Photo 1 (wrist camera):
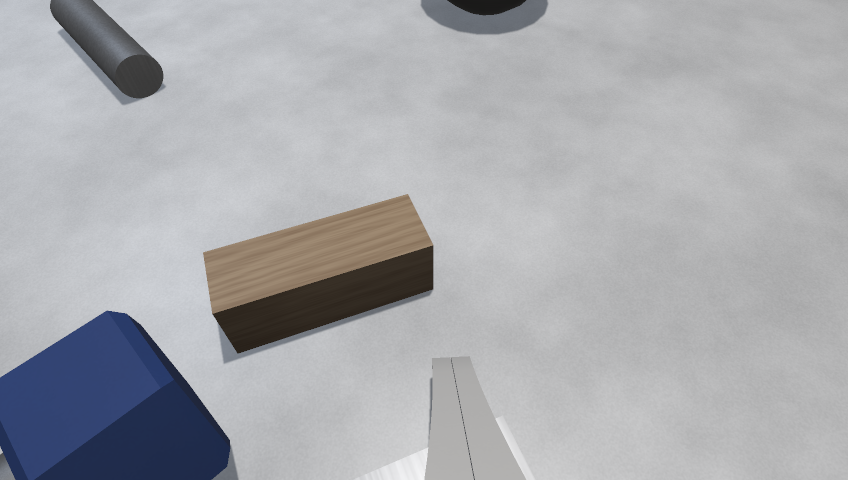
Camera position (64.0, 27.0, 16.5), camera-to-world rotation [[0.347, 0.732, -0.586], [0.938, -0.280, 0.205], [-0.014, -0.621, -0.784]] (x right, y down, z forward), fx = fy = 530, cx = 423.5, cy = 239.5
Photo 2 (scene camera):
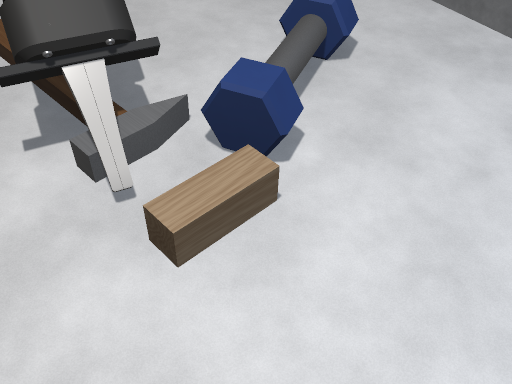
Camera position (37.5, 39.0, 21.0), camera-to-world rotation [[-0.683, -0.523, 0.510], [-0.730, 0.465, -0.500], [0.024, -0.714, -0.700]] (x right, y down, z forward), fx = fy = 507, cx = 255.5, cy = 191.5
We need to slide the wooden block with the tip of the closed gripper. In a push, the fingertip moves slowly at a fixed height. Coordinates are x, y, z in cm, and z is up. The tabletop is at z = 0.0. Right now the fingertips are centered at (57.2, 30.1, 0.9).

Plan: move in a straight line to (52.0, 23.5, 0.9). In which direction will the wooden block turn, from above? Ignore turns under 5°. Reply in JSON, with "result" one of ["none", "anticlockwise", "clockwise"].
{"result": "clockwise"}

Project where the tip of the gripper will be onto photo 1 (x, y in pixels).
(218, 294)

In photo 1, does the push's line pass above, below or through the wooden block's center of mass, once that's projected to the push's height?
Below it
